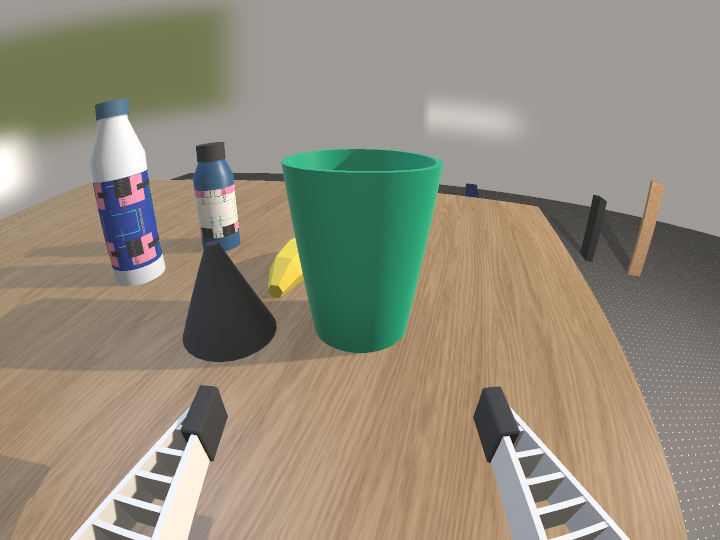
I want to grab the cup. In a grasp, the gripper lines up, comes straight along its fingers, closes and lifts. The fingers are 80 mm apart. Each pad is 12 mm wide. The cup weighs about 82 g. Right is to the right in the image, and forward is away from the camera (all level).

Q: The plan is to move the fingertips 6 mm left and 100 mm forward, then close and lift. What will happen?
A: A finger hits the cup on the way in.
